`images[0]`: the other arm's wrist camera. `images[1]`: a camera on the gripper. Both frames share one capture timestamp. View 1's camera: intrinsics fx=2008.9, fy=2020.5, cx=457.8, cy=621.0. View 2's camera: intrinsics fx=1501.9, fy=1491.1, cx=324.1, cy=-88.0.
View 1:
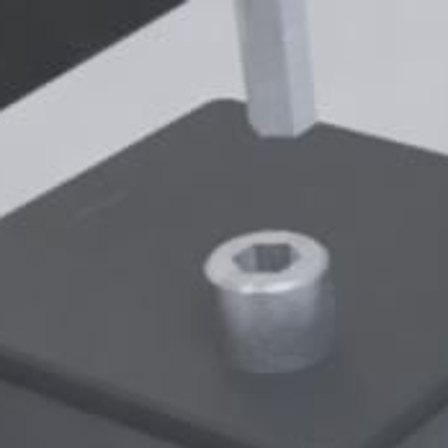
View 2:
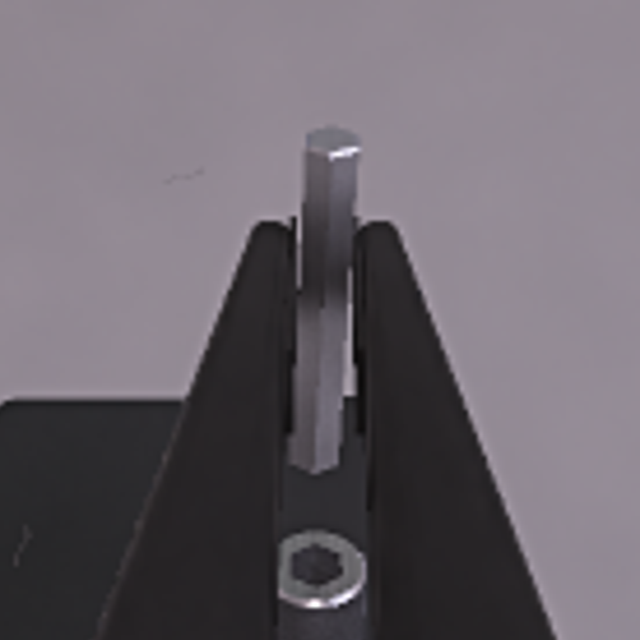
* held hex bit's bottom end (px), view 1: [283, 125]
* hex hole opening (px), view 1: [266, 257]
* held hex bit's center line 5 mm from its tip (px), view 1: [276, 61]
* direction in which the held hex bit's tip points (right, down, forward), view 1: [0.05, 0.76, 0.65]
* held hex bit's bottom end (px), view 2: [313, 456]
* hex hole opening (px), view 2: [315, 565]
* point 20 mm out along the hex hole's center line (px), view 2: [320, 381]
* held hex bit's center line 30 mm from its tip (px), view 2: [330, 175]
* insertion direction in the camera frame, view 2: [-0.02, 0.95, 0.32]
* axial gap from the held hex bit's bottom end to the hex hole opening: 9 mm
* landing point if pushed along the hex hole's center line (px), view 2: [311, 535]
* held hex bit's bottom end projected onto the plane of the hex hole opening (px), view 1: [295, 237]
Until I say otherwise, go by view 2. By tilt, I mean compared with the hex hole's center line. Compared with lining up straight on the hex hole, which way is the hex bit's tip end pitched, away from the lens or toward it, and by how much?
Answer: Away from the lens, 3°
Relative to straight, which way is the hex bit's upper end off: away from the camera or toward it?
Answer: Its upper end is off toward the camera.
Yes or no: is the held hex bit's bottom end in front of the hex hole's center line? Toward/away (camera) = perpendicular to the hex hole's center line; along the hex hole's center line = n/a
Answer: no
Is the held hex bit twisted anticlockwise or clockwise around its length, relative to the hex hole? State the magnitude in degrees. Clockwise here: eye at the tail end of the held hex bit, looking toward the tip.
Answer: clockwise, 3°
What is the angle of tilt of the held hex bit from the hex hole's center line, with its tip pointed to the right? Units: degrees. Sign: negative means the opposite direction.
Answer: -2
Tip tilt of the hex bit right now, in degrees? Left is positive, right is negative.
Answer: +2°
